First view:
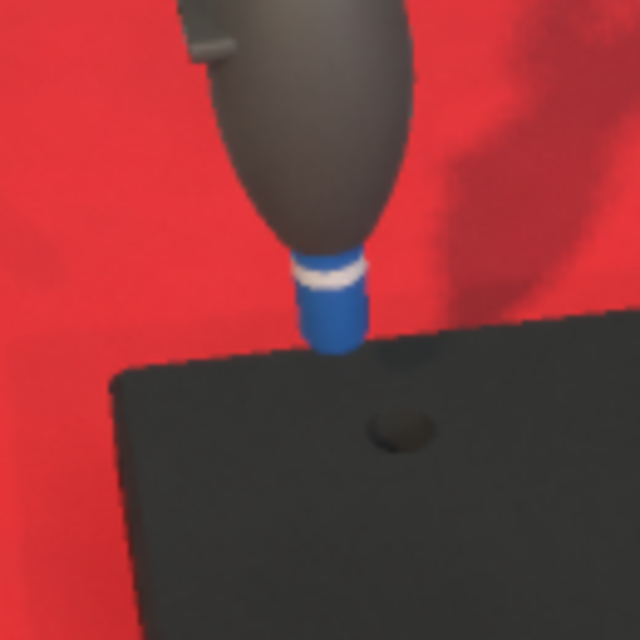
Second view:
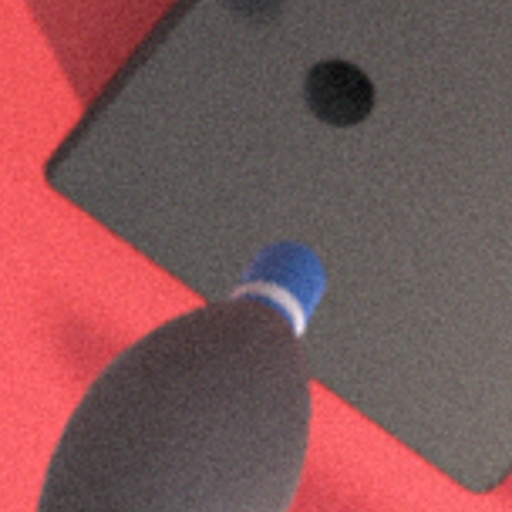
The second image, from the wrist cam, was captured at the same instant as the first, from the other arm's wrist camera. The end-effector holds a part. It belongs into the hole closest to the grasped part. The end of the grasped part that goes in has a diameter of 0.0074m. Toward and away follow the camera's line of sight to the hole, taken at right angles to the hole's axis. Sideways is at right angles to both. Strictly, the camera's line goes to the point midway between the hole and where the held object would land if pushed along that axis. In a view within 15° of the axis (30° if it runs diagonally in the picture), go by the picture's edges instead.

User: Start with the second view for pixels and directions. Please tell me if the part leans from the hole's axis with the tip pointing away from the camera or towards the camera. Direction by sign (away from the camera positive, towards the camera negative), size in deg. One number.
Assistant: -3
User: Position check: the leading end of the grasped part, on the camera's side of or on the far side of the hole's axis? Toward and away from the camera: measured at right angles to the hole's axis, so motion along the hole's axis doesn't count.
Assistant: Far side
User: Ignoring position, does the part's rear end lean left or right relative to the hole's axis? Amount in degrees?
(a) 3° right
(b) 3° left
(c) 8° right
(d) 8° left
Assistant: b
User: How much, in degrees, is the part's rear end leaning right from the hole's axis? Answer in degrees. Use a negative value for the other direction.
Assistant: -3
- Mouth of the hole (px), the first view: [401, 430]
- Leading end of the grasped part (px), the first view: [335, 337]
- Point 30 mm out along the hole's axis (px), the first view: [405, 210]
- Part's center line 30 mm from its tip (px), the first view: [312, 87]
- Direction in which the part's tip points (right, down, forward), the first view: [0.09, 0.79, 0.61]
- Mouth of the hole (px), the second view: [338, 93]
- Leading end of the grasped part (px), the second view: [292, 267]
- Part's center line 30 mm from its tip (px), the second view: [190, 446]
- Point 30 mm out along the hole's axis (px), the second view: [268, 229]
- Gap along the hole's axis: 19 mm
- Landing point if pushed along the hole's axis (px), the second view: [334, 180]
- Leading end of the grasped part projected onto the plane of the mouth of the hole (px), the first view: [336, 473]
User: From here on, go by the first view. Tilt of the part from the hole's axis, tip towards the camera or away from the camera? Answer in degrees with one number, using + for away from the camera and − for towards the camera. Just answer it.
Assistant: -1
